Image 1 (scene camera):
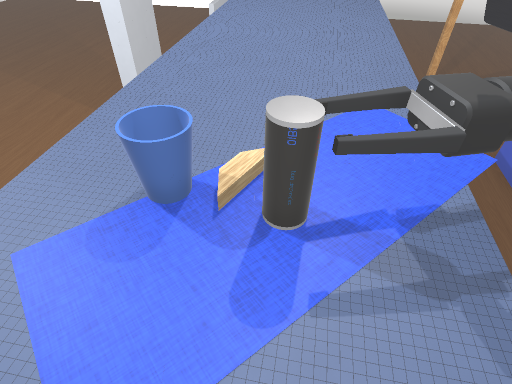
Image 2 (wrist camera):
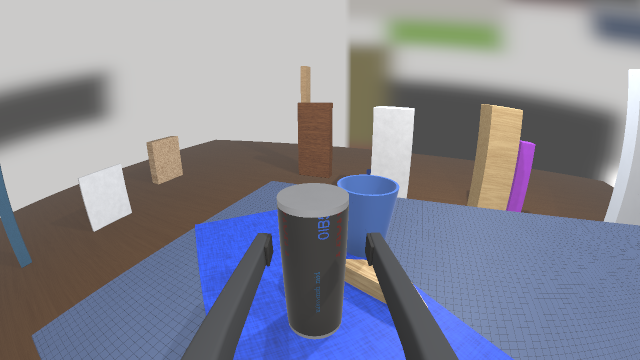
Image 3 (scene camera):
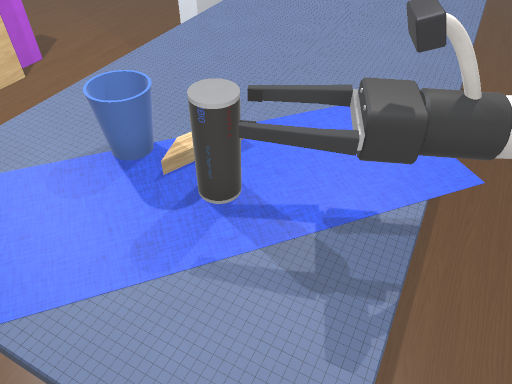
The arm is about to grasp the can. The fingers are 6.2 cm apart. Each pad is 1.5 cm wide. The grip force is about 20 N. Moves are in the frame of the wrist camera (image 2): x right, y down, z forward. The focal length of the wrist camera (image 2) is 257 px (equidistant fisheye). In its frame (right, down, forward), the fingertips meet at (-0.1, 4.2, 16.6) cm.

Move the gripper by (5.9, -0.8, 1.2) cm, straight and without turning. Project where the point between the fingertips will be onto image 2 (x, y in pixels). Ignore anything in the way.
(400, 226)

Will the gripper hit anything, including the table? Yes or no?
Yes

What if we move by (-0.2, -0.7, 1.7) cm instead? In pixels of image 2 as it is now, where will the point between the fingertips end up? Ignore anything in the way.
(315, 228)

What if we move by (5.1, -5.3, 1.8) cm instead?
(388, 164)
